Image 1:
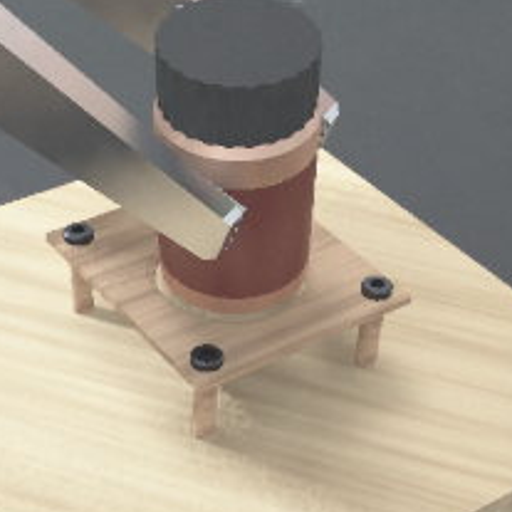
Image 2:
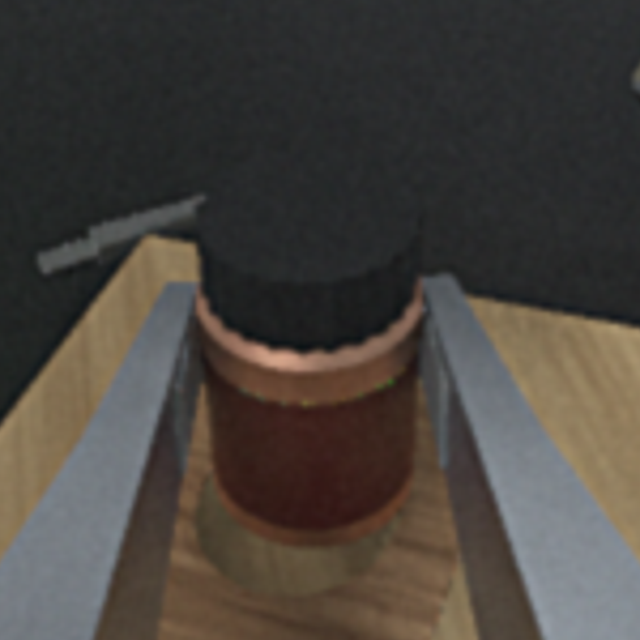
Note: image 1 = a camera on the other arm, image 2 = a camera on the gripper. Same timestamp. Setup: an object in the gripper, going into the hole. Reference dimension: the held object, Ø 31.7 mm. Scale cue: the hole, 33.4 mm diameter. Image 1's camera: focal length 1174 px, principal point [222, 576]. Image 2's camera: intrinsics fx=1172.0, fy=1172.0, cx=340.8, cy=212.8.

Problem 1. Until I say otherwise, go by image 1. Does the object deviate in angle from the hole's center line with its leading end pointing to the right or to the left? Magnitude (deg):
Right, 1°
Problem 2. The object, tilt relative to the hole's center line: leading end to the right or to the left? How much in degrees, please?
Right, 1°
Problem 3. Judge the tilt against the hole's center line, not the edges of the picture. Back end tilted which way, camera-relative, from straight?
Toward the camera.
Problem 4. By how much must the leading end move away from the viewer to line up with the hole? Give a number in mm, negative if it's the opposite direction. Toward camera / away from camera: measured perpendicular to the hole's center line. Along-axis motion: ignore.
4.0
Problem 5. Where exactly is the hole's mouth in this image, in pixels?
[230, 270]
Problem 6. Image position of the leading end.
[233, 270]
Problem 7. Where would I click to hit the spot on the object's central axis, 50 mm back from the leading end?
[238, 52]
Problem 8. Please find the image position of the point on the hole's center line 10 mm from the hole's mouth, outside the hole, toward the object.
[232, 230]
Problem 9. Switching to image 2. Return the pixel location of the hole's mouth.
[296, 500]
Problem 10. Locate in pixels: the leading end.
[313, 473]
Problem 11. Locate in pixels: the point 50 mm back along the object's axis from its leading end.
[308, 226]
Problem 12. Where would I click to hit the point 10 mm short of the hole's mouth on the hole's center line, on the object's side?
[288, 460]
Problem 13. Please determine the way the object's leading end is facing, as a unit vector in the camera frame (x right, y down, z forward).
[0.00, 0.80, 0.60]
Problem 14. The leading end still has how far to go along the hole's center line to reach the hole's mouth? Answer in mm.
3.0 mm
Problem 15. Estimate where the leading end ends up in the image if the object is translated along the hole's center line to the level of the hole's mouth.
[315, 485]
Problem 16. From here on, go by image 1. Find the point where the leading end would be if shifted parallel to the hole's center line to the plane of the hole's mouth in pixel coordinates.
[233, 281]
